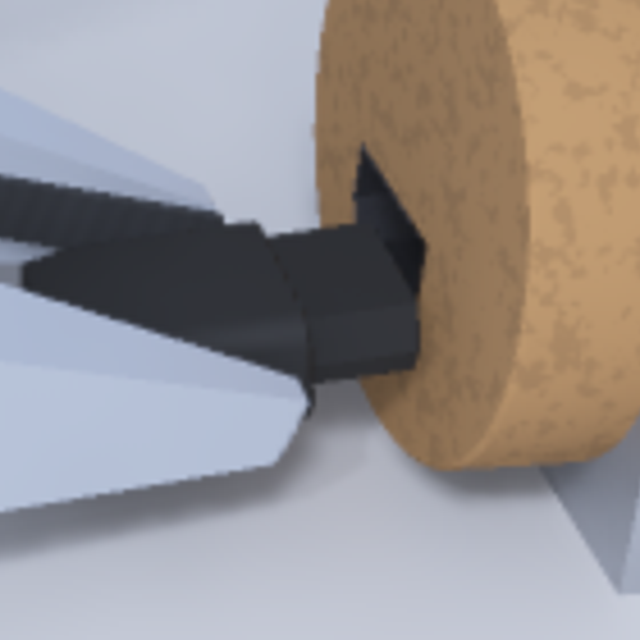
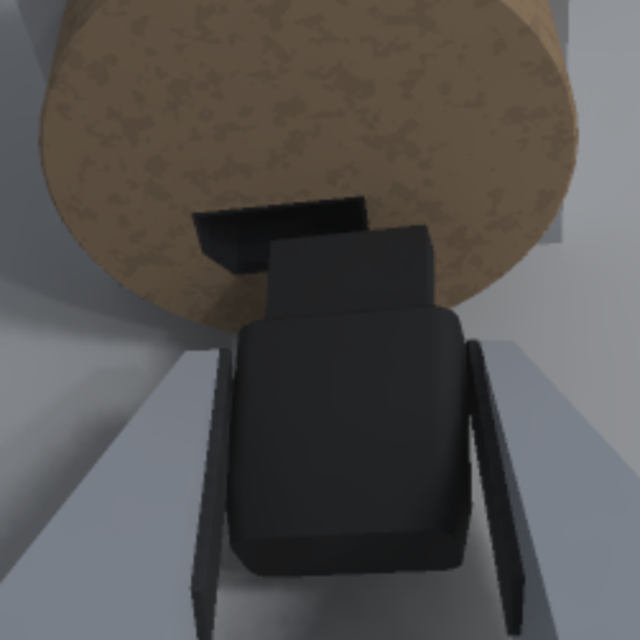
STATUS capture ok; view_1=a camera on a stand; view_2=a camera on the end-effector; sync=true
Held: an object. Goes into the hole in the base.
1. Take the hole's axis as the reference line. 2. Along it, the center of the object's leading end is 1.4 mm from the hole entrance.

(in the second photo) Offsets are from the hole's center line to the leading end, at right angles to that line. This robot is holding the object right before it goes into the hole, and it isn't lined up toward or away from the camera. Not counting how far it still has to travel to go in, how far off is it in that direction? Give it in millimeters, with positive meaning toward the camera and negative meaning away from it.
-1.5 mm

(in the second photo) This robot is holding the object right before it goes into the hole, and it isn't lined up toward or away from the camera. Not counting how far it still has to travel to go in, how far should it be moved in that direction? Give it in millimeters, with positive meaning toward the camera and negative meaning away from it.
+1.5 mm

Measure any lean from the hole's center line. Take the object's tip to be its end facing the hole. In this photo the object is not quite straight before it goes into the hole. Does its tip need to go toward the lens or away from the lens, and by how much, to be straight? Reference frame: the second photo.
Away from the lens, 9.5°

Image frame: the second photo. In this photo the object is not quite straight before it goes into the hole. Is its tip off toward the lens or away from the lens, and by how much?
Toward the lens, 9.5°

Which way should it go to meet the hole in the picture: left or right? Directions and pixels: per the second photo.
Left

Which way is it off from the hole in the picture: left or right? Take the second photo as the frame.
Right

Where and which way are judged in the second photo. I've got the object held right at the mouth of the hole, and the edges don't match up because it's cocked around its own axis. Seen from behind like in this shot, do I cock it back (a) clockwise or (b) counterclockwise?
a

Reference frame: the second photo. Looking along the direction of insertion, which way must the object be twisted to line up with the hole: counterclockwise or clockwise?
clockwise

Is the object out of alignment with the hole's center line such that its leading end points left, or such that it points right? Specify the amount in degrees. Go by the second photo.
Right, 3.6°

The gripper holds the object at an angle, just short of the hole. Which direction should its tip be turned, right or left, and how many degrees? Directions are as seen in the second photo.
Left, 3.6 degrees
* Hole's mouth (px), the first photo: [386, 236]
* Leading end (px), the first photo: [397, 300]
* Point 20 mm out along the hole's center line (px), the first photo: [204, 247]
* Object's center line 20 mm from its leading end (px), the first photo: [207, 328]
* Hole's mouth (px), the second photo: [284, 238]
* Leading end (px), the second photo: [356, 253]
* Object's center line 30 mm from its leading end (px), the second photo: [349, 488]
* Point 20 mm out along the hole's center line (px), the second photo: [283, 369]
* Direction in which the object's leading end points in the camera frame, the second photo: [0.04, -0.82, 0.57]
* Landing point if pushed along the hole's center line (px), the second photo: [355, 245]
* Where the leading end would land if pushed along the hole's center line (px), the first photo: [410, 299]

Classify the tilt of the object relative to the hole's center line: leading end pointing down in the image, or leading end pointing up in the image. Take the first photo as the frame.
Up
